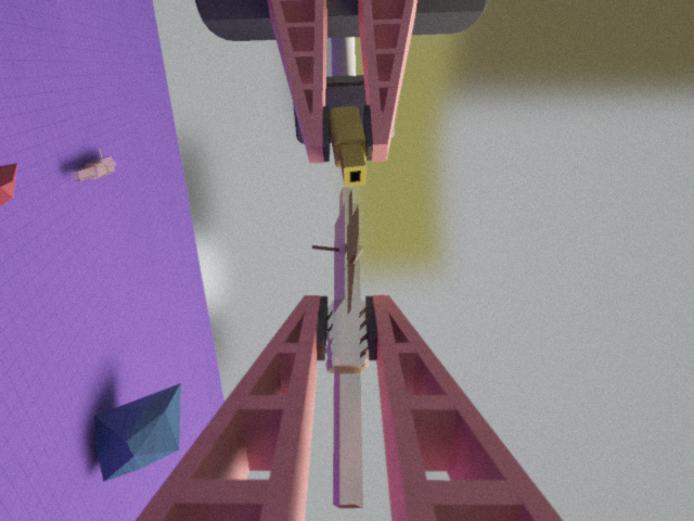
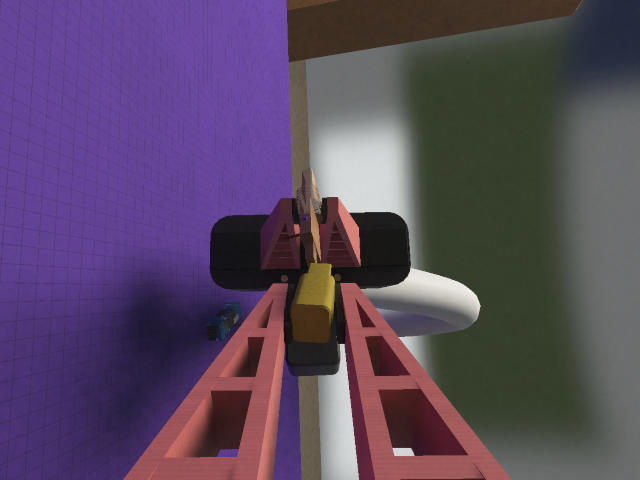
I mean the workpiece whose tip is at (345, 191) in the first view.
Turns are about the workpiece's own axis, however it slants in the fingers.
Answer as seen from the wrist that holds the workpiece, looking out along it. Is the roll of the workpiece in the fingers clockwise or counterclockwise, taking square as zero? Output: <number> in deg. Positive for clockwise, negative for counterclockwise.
15
